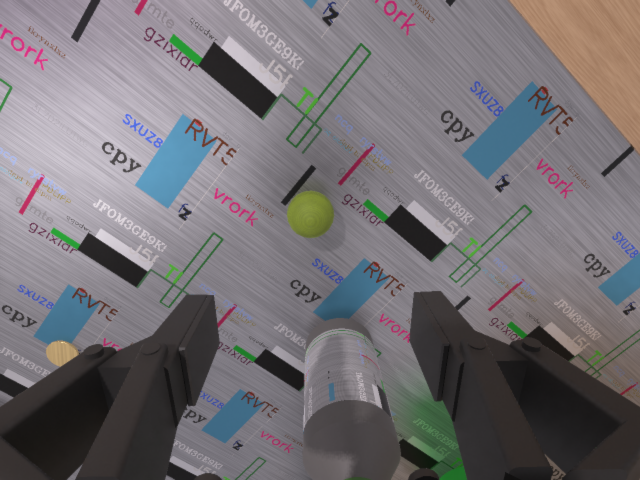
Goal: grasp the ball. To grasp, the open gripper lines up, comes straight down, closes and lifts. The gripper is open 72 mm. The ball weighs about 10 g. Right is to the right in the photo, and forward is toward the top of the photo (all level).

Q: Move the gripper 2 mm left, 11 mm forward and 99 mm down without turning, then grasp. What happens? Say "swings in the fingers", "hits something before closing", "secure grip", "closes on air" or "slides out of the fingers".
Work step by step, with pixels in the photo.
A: Open fingertips: [252, 215] and [368, 214]
Their height above the table: 37 mm
Way in: clear.
Between the pads: nothing. They close 5 mm short of it.
Answer: closes on air
